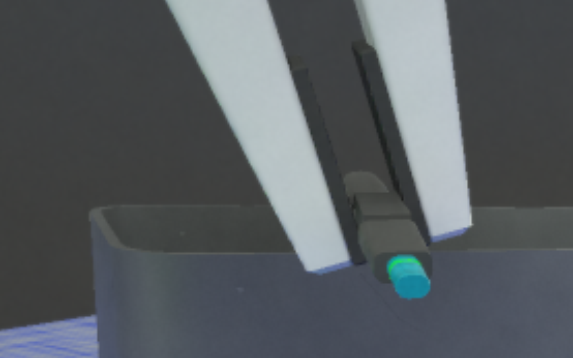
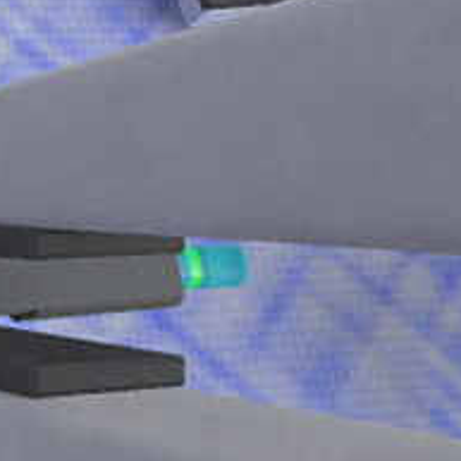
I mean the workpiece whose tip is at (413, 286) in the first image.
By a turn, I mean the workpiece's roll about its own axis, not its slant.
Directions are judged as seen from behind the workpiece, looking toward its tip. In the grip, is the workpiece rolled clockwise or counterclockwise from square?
Counterclockwise

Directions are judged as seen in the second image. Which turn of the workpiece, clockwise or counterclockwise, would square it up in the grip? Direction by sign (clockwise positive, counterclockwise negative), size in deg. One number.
14

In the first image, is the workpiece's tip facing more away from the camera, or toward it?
Toward

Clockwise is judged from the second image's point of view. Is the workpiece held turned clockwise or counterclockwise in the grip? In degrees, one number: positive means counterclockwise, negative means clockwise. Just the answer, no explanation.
14

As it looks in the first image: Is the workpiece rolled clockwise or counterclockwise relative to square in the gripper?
Clockwise
